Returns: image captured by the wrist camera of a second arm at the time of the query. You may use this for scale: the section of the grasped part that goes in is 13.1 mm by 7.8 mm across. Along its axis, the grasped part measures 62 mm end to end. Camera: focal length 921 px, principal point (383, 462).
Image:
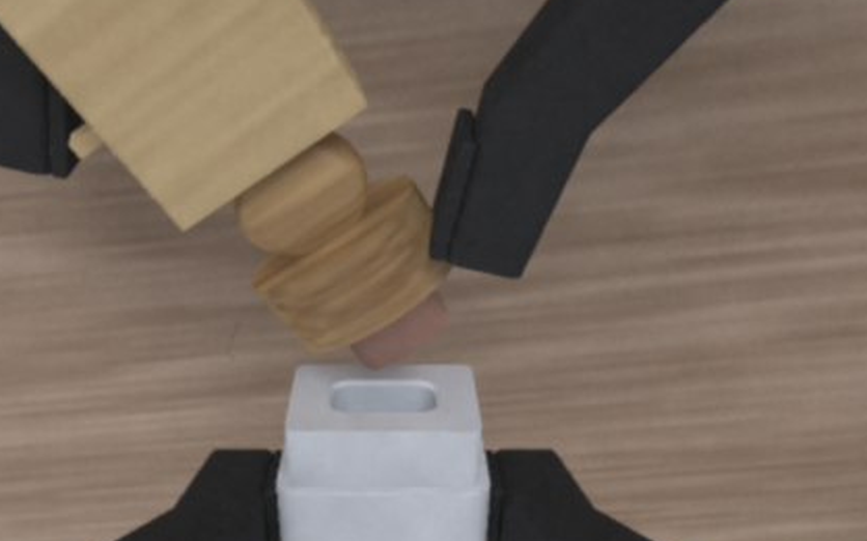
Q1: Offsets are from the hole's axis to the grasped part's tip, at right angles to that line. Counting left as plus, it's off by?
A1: -2.9 mm
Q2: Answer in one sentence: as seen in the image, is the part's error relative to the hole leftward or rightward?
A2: Its error is rightward.
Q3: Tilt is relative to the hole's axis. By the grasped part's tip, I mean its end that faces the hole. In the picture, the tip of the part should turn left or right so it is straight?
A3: left
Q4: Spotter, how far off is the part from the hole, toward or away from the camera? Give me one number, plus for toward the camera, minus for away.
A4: -5.7 mm
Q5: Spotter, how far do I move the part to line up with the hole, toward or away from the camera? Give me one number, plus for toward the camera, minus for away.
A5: +5.7 mm
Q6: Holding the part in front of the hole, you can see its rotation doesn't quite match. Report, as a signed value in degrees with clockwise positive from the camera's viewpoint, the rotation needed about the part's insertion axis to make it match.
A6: +7 degrees
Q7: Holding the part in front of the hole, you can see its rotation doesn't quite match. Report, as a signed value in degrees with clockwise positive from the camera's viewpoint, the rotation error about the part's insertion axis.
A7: -7 degrees
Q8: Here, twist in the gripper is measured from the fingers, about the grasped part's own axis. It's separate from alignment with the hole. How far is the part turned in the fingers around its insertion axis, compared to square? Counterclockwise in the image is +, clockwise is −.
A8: 18°
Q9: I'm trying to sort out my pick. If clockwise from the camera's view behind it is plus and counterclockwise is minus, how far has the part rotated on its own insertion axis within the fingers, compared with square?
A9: -18°
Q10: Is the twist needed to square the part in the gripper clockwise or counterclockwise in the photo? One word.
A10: clockwise
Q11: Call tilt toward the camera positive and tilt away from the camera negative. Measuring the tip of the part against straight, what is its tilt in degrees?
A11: -17°
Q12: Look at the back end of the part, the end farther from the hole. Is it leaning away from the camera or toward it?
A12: Toward it
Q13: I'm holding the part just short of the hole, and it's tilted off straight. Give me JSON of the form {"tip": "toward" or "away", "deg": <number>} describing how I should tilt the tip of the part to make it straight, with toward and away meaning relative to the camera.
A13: {"tip": "toward", "deg": 17}
